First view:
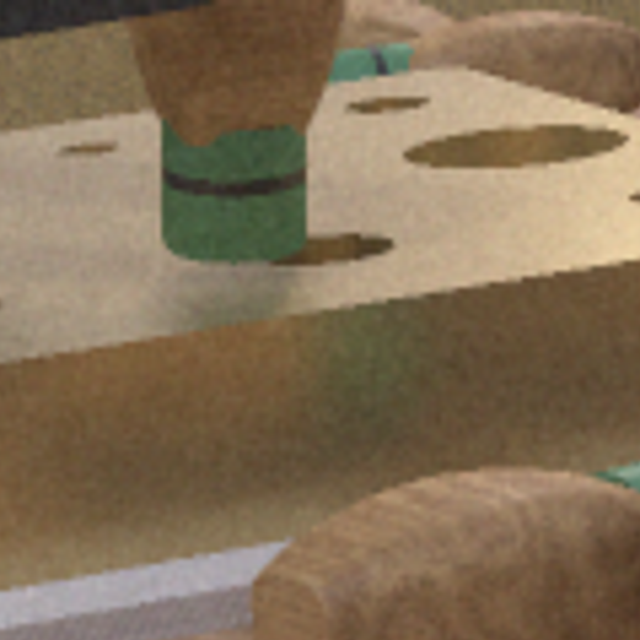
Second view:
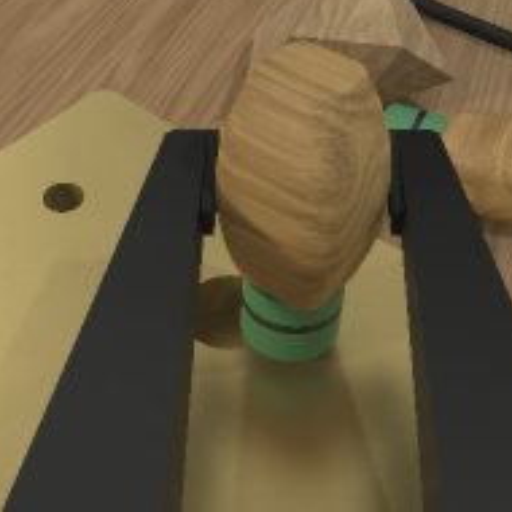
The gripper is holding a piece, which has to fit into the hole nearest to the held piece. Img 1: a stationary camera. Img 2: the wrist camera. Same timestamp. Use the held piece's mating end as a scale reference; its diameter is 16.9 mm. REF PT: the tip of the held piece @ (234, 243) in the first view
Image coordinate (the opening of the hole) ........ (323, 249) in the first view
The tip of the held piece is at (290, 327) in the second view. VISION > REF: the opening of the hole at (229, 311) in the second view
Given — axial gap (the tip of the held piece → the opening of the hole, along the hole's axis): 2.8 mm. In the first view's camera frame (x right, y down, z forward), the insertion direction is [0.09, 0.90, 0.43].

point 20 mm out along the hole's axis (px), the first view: (312, 73)
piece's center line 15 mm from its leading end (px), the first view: (234, 112)
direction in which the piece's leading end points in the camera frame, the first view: [0.02, 0.85, 0.52]
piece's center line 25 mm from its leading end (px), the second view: (299, 225)
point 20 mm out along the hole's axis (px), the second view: (225, 242)
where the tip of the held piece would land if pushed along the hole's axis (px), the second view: (289, 336)
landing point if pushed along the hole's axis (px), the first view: (236, 267)

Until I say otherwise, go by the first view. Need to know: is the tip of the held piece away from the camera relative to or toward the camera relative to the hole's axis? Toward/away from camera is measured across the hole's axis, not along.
toward

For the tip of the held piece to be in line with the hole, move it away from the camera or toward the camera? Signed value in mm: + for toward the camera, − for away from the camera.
-6.1

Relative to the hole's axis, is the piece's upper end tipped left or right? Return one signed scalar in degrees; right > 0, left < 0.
4

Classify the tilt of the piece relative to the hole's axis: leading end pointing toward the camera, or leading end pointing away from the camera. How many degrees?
away, 6°

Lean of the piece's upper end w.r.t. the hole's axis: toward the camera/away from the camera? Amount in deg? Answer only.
toward, 6°
